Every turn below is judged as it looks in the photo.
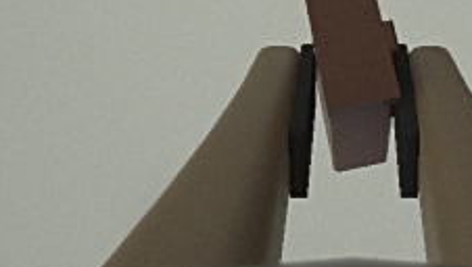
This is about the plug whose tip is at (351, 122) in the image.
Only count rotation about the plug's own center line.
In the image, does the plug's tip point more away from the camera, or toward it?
Away
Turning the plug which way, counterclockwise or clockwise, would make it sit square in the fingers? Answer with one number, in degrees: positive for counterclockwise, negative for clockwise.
-12
